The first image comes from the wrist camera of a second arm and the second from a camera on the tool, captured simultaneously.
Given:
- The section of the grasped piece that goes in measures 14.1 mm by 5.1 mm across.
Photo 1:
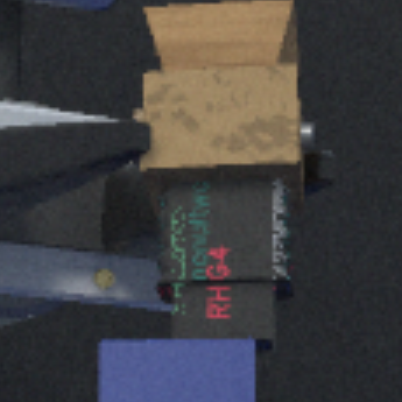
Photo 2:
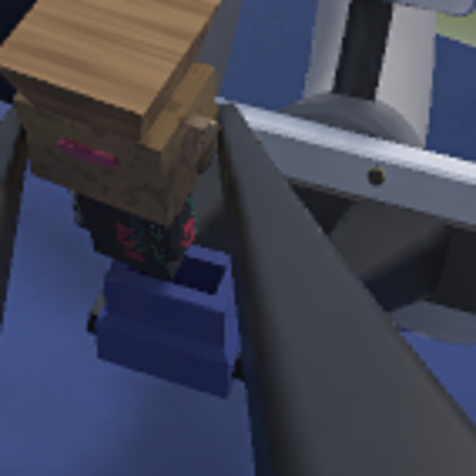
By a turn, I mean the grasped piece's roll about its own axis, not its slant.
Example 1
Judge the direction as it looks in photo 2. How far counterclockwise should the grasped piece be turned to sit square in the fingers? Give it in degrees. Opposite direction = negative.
+29
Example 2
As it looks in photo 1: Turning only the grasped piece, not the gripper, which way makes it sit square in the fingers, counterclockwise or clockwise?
clockwise
